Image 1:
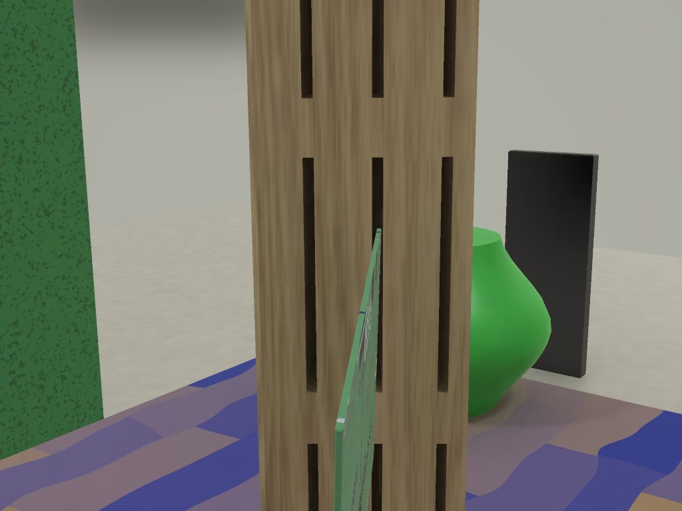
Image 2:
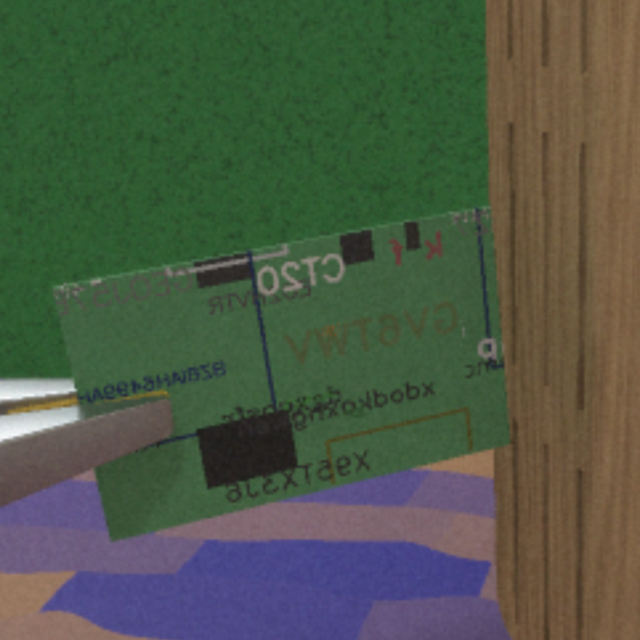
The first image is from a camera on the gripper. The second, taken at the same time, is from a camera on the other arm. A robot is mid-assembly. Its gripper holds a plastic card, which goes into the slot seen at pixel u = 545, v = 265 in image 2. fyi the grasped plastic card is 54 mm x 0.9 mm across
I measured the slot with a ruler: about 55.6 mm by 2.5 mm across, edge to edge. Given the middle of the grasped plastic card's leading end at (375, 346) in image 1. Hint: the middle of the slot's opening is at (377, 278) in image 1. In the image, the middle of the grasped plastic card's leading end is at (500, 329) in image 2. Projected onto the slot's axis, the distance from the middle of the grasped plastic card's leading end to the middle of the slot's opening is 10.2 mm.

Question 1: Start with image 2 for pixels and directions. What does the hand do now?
Swing the plastic card's back end 3° up in the image and 6° closer to the camera, pivoting on its leading end. Move the plastic card 12 mm up in the image and 5 mm closer to the camera. Then slide it straight in.
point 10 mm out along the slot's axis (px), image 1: (378, 290)
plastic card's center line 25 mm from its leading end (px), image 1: (367, 398)
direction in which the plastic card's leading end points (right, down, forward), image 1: [0.10, -0.29, 0.95]
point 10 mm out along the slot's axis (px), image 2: (502, 271)
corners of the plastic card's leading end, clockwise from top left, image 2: (490, 211), (491, 213), (510, 438), (509, 436)
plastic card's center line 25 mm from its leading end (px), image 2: (387, 354)
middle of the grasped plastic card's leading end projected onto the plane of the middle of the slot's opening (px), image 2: (544, 322)
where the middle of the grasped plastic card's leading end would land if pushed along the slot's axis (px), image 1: (374, 332)
